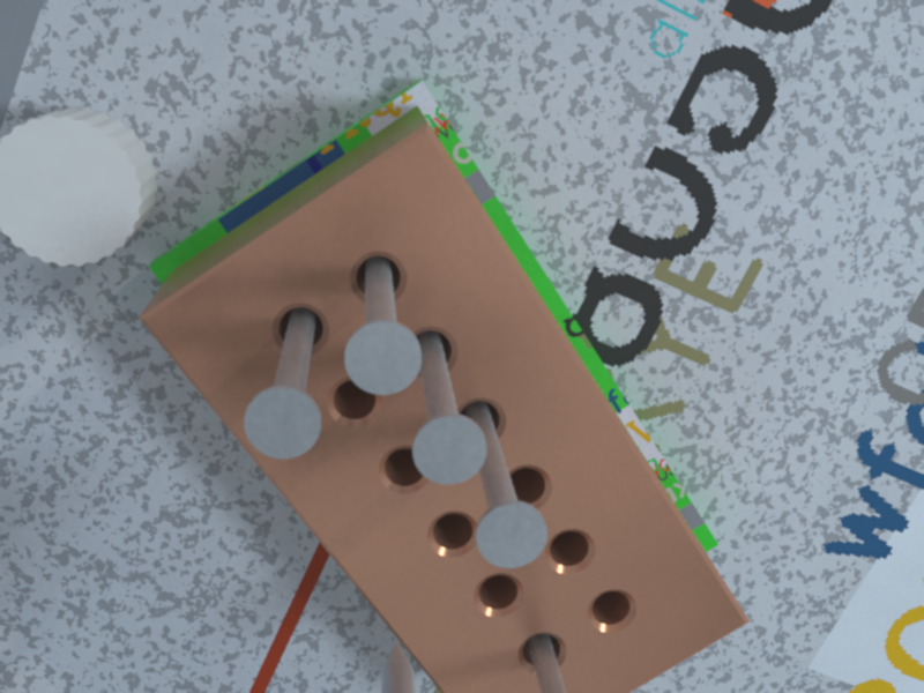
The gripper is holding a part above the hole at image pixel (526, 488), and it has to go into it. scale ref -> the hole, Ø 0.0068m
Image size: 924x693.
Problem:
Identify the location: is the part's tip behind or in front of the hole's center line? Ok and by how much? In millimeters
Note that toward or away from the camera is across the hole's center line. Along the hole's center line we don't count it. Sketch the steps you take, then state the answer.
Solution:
Tip at (396, 644), hole at (526, 488)
Gap along the axis ≈ 34.2 mm
Pushed straight in, it lands at (389, 522)
Its miss has a component of 6.9 px away from the viewer
Scale that way ≈ 5.42 px/mm
Offset = 6.9 / 5.42 = 1.3 mm
Answer: Behind, 1.3 mm
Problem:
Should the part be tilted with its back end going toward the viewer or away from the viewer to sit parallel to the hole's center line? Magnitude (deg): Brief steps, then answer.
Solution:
If it were straight, the part would be seen about 35° from end-on
It's seen about 35° from end-on
Its back end leans 35 - 35 = 0°
Answer: 0°
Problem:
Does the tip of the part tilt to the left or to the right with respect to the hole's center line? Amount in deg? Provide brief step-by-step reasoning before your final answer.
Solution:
Tip at (396, 644)
10 mm back along its center line: (398, 692)
If it were straight, that would be at (398, 692)
The difference has a component of 0.0 px to the right
At about 8.08 px/mm, that's 0.0 / 8.08 = 0.0 mm
Its back end leans asin(0.0 / 10) = 0° that way
Answer: 0°
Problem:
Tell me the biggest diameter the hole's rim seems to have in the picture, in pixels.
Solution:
41 px
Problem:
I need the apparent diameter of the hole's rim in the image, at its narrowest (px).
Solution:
36 px
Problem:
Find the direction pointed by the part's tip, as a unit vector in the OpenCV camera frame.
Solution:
[-0.09, -0.31, 0.95]
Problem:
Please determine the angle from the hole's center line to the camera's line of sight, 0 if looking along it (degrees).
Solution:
28°
